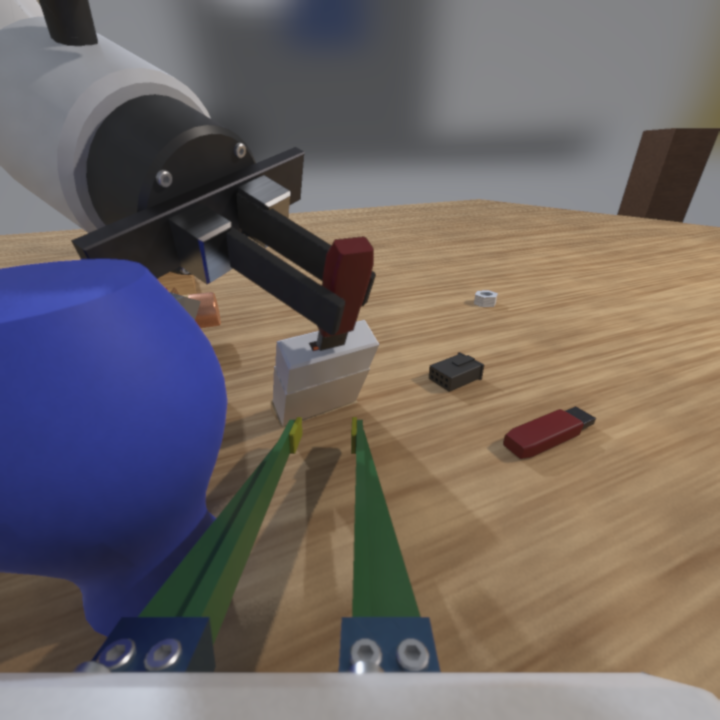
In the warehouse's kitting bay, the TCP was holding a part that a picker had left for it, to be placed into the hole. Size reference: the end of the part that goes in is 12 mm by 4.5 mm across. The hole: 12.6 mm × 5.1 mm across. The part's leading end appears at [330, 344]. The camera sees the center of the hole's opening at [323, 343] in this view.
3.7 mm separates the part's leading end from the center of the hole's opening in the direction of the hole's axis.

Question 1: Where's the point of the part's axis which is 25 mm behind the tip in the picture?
[340, 304]
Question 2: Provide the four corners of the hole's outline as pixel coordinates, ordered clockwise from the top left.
[308, 342], [333, 336], [338, 344], [312, 351]
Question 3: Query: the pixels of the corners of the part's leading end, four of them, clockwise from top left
[315, 343], [341, 337], [345, 345], [319, 351]
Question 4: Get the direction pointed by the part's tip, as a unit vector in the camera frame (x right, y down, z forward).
[-0.21, 0.55, 0.81]
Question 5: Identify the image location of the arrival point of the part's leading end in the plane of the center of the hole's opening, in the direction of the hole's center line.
[329, 349]
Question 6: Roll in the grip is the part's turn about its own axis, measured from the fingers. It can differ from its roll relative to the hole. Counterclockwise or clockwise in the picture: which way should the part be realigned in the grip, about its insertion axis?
counterclockwise
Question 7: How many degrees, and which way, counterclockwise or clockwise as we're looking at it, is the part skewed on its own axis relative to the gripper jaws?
31 degrees clockwise
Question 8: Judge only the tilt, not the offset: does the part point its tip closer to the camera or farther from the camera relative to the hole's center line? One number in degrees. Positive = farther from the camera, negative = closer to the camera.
-1
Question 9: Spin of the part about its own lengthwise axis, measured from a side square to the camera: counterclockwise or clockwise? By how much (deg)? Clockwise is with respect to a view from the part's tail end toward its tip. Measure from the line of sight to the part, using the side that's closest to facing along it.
33° counterclockwise
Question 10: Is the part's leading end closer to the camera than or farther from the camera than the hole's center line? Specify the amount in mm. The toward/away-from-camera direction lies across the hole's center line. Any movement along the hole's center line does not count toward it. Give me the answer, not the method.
2.3 mm closer
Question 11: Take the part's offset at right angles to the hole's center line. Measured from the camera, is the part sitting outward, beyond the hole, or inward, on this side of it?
Inward
